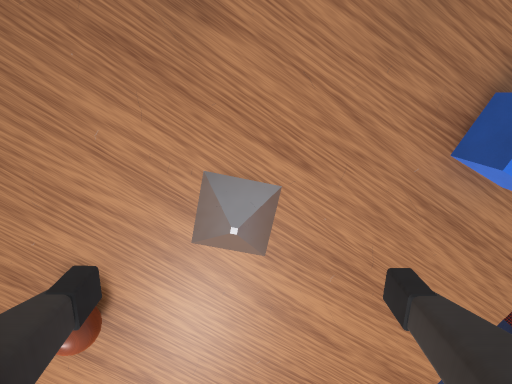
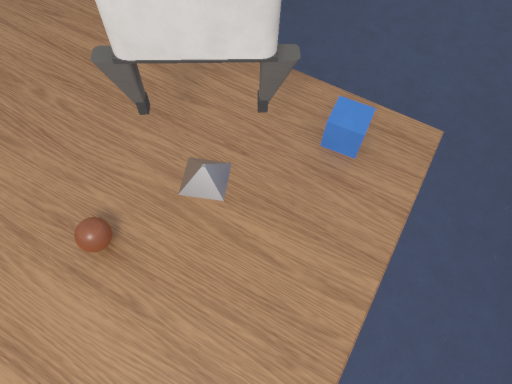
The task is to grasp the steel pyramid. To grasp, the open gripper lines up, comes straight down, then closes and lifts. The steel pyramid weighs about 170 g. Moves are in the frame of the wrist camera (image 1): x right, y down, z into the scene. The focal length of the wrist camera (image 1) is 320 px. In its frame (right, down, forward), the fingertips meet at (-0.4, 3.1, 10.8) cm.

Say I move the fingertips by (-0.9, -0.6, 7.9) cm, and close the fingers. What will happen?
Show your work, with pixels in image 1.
Open fingertips: (151, 232) and (315, 234)
Their height above the table: 1.9 cm
Way in: clear.
The fingers overlap it by 0.6 cm from their tips.
They meet a corner or a slope.
That's too steep for friction to hold.
Answer: It slips out of the fingers as they lift.
